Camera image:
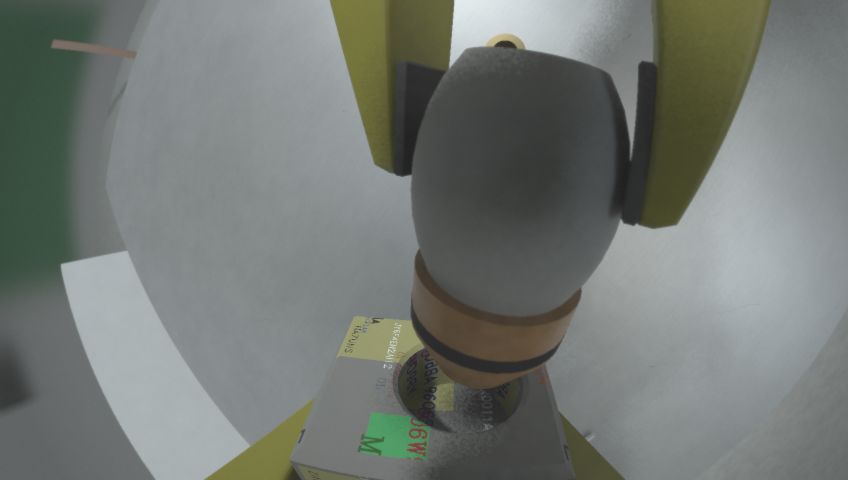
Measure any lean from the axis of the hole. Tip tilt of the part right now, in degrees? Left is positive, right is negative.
+5°
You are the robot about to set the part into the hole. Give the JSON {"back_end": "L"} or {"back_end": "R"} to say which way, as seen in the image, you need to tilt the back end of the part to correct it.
{"back_end": "L"}
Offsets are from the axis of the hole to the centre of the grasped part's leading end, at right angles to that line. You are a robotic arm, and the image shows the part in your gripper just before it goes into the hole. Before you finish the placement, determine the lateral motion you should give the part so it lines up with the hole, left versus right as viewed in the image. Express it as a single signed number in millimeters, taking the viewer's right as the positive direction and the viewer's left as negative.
-2.2 mm
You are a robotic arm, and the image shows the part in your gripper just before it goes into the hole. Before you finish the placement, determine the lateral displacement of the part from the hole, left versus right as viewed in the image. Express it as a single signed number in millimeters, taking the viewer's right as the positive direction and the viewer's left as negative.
+2.2 mm
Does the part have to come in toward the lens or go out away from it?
out
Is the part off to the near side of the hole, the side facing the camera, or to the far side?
near
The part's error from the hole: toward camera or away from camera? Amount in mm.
Toward camera, 2.0 mm.
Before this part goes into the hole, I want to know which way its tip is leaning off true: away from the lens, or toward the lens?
Away from the lens
